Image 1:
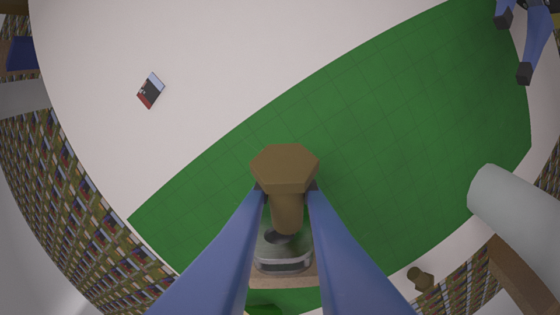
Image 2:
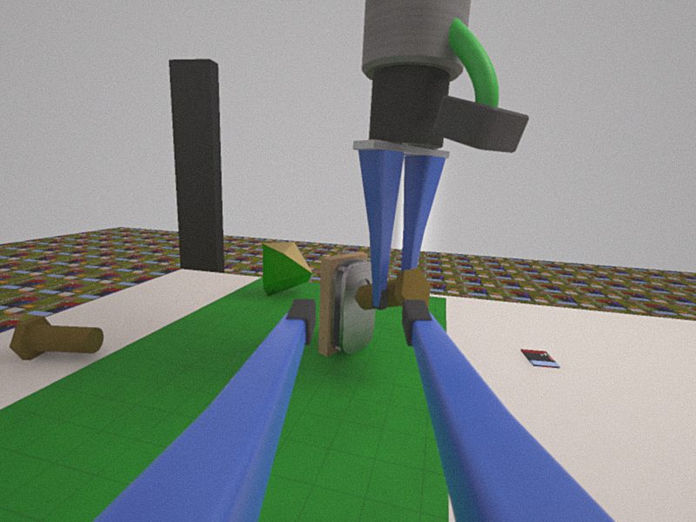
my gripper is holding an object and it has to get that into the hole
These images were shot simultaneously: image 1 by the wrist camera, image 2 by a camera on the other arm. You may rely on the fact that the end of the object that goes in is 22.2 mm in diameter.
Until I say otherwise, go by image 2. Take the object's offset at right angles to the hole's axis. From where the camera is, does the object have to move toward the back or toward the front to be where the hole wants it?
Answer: back

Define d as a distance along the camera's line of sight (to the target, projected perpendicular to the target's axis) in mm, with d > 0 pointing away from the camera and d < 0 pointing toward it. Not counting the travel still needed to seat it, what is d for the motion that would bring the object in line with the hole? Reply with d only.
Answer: 5.4

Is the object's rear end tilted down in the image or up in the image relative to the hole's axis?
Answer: Up

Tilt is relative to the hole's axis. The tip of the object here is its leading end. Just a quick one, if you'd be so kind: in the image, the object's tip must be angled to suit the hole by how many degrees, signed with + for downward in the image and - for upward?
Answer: -18.3°

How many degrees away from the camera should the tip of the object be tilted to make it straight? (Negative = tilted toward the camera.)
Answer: -11.1°
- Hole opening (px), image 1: [279, 234]
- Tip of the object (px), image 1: [287, 221]
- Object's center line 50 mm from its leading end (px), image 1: [284, 171]
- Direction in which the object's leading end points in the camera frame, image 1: [0.06, 0.78, 0.62]
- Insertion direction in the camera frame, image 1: [0.10, 0.95, 0.29]
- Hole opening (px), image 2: [362, 291]
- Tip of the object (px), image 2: [365, 297]
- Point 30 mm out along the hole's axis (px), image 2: [388, 299]
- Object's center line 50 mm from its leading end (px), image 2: [409, 290]
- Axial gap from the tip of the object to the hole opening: 9.3 mm
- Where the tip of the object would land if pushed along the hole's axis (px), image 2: [357, 294]
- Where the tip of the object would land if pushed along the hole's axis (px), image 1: [288, 231]

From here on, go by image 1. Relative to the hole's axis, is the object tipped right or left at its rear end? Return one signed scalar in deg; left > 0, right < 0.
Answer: -0.9

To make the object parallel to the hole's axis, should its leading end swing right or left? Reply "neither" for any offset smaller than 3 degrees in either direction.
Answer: neither
